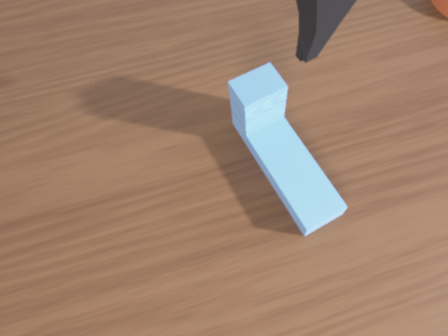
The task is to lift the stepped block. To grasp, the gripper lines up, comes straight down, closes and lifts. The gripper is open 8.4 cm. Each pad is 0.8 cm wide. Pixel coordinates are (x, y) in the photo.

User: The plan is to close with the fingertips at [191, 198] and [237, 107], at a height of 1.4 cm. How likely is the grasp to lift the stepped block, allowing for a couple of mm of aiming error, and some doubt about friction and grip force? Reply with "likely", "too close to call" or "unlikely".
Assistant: unlikely
